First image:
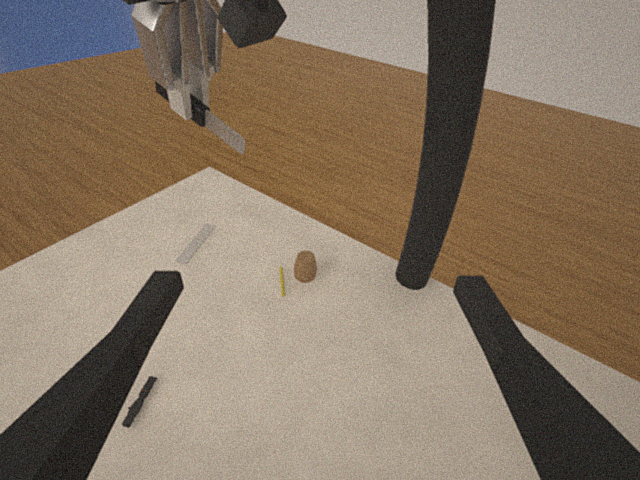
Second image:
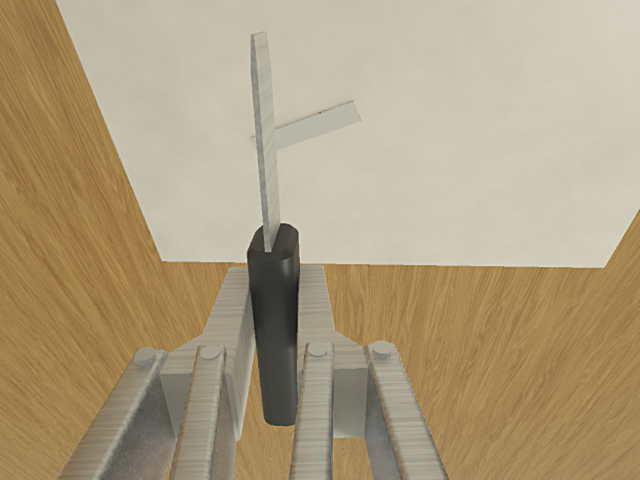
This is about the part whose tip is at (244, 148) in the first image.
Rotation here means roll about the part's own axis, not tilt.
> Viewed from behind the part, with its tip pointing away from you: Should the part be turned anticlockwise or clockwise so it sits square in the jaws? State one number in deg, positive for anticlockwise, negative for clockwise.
-5.1

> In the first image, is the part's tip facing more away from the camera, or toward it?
Toward

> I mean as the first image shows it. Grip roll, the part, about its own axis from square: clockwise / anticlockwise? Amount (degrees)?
Clockwise, 5.1°

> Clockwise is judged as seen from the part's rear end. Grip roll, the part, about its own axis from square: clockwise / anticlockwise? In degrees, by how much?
Anticlockwise, 5.1°
